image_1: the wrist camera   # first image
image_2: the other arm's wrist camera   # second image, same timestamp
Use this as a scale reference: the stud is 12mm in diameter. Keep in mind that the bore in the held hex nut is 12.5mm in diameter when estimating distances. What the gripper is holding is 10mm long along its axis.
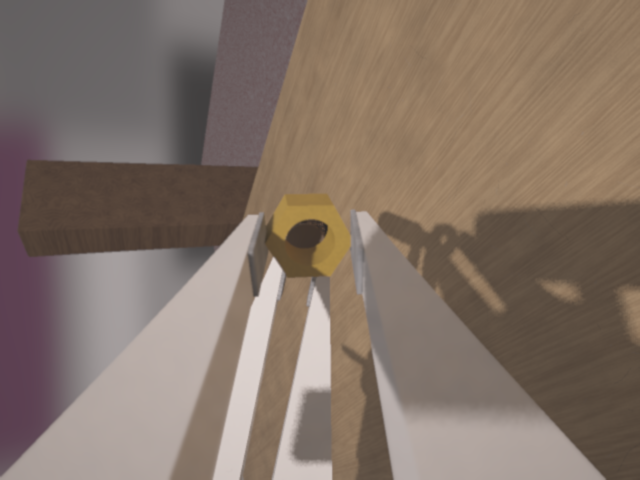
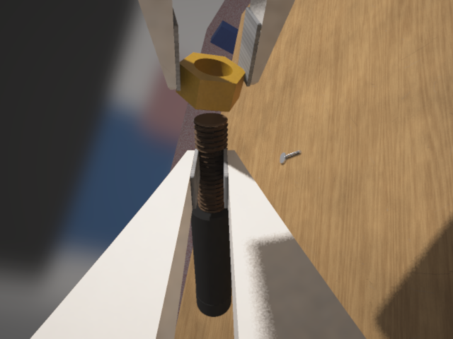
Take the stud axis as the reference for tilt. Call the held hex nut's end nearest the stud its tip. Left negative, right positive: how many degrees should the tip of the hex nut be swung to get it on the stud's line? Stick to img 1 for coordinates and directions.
9°
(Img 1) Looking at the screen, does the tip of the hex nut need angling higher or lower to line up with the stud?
Lower
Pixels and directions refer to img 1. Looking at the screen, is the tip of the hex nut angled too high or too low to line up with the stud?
Too high
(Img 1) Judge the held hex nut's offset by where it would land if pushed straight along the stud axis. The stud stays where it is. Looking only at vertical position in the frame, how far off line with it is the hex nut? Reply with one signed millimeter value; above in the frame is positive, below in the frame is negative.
+5 mm
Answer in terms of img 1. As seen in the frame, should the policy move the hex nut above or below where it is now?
Below
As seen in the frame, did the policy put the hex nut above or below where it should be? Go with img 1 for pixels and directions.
Above
